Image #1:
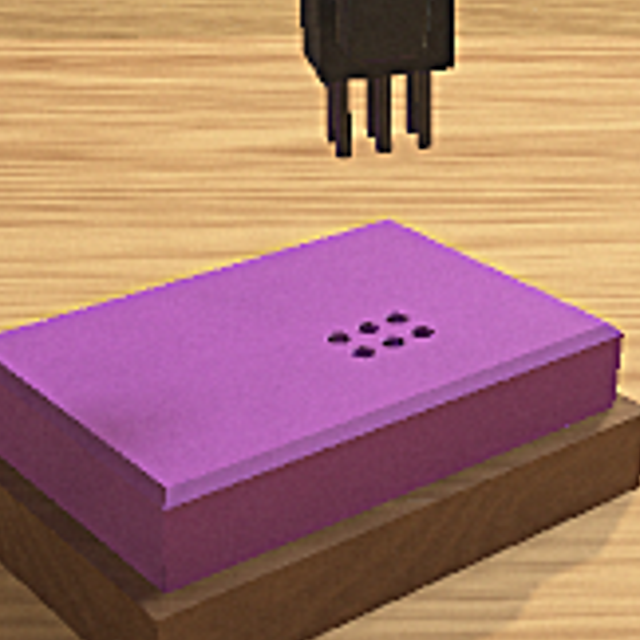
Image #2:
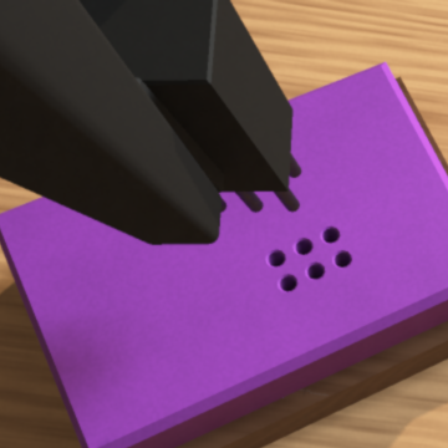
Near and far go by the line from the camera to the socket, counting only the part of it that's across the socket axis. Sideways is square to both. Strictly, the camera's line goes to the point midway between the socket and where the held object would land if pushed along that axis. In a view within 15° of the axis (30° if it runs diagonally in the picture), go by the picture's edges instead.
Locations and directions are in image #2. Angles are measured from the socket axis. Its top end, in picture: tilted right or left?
left
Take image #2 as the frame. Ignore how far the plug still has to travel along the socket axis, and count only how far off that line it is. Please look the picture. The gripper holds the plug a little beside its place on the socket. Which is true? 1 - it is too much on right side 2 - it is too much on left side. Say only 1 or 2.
2
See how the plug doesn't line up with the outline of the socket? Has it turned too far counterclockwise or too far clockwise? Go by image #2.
clockwise
